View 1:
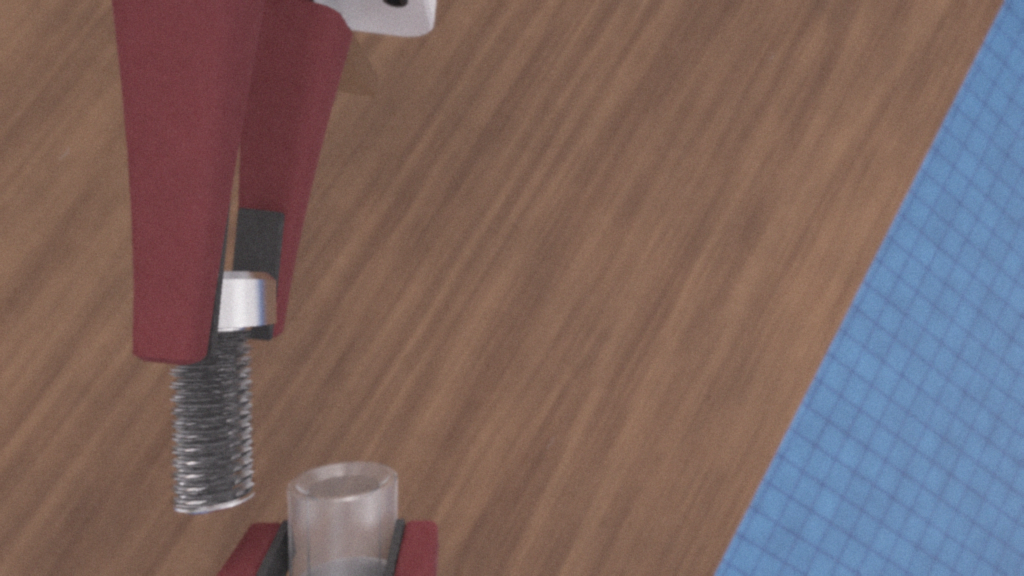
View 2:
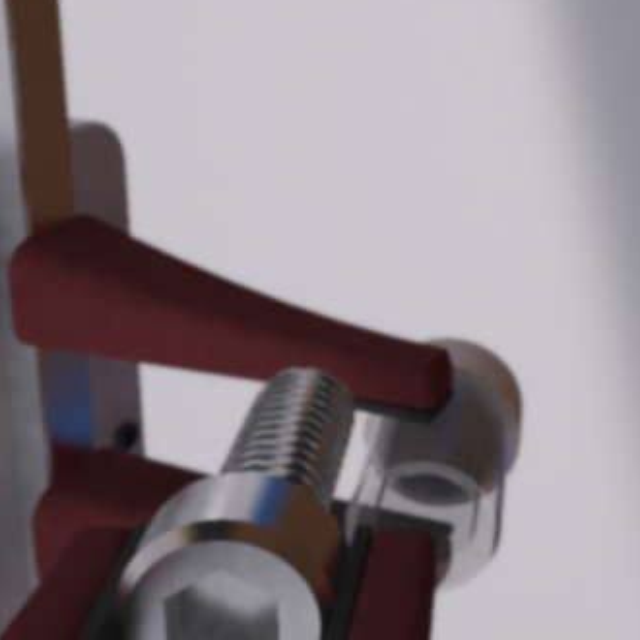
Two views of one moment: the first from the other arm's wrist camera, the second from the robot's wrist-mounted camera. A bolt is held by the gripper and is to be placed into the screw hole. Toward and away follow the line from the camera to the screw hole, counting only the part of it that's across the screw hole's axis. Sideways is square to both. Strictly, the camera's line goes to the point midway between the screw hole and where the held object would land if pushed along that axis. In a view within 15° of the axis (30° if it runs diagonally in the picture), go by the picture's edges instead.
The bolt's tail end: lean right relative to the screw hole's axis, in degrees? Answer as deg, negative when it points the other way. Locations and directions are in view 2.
1.8
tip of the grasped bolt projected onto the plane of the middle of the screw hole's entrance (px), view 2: [308, 404]
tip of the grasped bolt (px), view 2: [304, 412]
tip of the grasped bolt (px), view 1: [214, 499]
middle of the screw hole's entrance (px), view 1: [343, 478]
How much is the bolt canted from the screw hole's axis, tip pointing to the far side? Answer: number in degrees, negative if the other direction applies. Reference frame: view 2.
1.5
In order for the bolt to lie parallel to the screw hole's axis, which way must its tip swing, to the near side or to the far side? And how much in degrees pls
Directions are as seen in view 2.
near side, 1.5 degrees
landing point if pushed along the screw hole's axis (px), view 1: [214, 511]
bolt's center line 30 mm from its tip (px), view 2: [237, 586]
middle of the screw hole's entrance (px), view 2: [423, 528]
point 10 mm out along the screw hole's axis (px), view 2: [411, 584]
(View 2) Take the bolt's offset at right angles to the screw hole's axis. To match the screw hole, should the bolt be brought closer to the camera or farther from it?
Farther
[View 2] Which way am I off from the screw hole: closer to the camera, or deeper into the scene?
Closer to the camera.
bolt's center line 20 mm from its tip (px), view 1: [212, 370]
